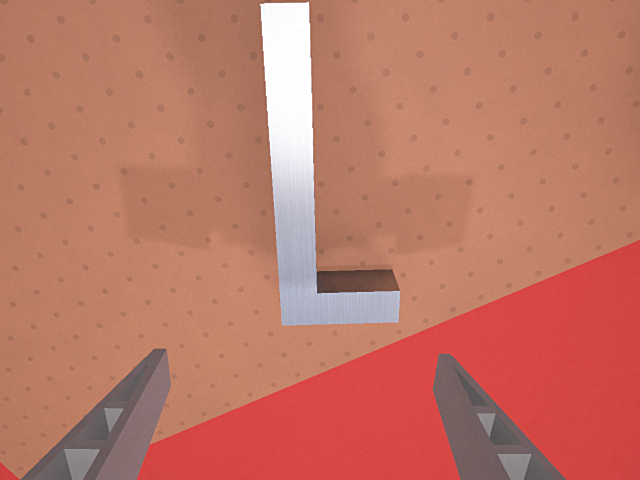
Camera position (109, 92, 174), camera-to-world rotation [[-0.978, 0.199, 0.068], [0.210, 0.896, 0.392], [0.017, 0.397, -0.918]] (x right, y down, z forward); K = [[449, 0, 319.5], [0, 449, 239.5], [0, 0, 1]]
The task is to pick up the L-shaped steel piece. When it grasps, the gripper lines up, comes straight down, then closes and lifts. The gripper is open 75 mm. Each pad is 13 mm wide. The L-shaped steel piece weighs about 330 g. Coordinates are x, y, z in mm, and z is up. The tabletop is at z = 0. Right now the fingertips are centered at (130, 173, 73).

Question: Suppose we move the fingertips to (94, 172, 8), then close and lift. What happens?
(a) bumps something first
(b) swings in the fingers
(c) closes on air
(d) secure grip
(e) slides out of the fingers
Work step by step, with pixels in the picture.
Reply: Open fingertips: (297, 245) and (480, 249)
Their height above the table: 8 mm
Way in: a finger hits the L-shaped steel piece at (287, 241).
Answer: a

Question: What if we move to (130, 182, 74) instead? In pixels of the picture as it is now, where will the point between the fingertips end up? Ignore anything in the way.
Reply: (310, 396)

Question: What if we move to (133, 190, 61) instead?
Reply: (304, 389)

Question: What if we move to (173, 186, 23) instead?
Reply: (207, 333)

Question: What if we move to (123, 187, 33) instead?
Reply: (331, 325)

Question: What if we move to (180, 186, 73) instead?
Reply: (147, 433)

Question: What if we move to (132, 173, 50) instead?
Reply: (296, 325)
